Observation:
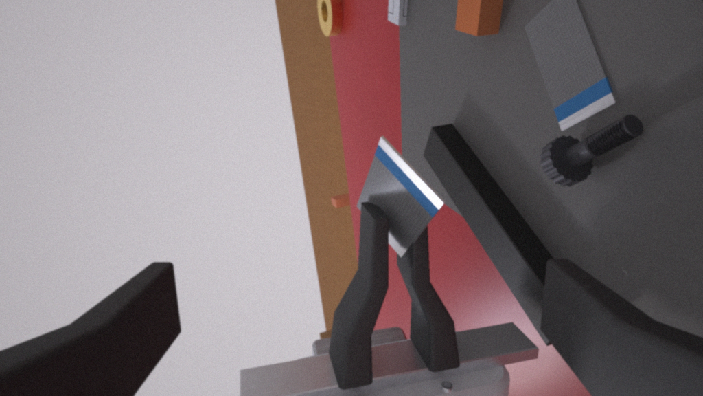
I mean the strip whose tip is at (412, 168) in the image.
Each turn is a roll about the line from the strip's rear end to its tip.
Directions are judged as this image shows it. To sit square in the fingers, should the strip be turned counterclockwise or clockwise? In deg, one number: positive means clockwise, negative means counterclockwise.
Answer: +29
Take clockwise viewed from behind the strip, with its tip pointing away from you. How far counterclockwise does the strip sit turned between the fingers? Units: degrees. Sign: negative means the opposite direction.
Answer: -29
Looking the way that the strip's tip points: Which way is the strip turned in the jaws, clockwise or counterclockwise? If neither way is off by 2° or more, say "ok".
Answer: clockwise
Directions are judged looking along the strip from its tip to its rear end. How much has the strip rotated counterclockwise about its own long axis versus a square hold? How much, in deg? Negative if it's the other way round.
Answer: +29
